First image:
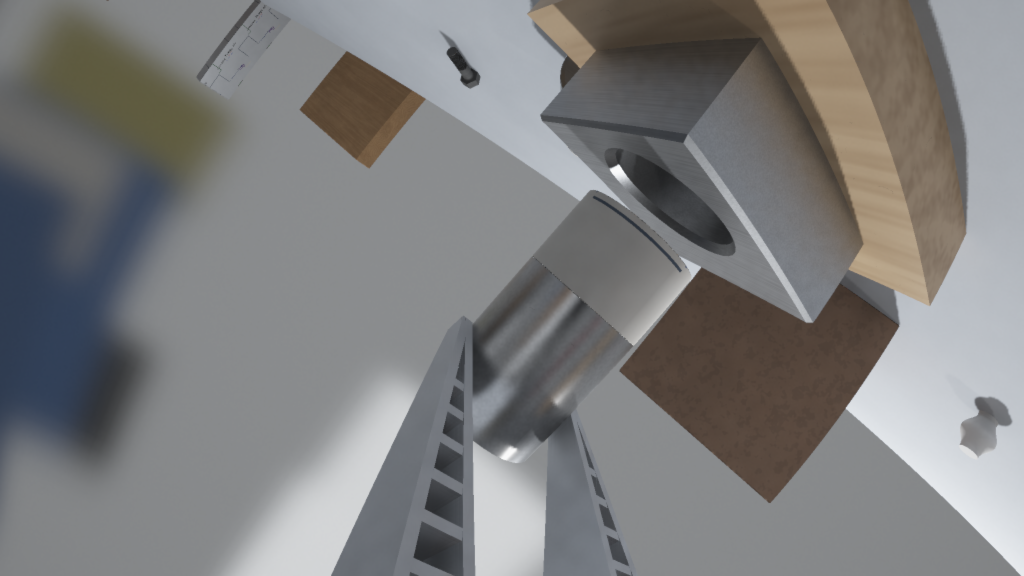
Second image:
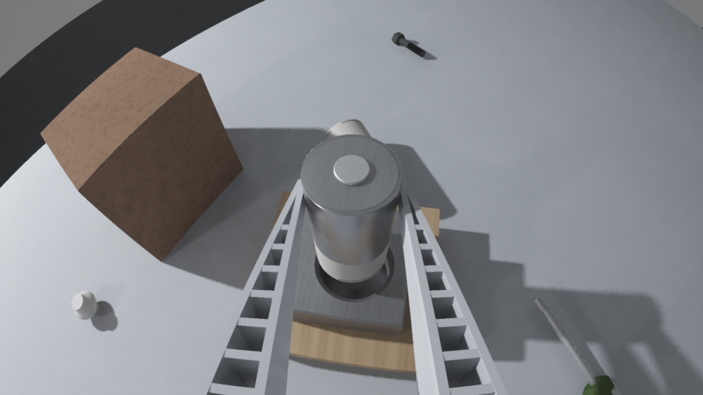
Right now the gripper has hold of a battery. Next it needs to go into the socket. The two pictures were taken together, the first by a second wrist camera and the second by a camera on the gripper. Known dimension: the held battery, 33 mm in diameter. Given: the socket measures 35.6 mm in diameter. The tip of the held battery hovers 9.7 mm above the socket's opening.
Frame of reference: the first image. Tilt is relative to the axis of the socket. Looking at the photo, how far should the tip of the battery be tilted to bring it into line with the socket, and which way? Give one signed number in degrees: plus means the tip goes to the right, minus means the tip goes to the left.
-2°
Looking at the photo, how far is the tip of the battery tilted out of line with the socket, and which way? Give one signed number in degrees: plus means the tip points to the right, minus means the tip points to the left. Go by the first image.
2°
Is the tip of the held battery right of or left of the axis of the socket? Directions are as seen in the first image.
Left
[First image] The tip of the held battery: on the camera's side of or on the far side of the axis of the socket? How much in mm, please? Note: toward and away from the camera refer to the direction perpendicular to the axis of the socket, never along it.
3.4 mm to the far side
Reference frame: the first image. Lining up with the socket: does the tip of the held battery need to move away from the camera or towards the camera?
Towards
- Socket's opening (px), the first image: (668,203)
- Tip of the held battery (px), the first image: (640,234)
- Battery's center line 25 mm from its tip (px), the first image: (573,311)
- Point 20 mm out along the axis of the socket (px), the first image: (618,268)
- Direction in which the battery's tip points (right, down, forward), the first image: [0.66, -0.75, -0.08]
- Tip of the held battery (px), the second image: (351,249)
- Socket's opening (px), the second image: (354,263)
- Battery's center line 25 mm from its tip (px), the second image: (351,224)
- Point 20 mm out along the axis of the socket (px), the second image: (353,247)
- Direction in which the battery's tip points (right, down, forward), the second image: [0.00, 0.55, 0.84]
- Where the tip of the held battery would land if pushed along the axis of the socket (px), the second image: (352,257)
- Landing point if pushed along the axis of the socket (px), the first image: (664,204)
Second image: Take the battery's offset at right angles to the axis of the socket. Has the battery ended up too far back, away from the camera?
Yes
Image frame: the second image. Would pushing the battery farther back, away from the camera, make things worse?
Yes
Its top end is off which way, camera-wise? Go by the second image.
Away from the camera.
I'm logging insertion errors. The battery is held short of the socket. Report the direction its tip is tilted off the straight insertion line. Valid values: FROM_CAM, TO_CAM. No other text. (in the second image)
TO_CAM
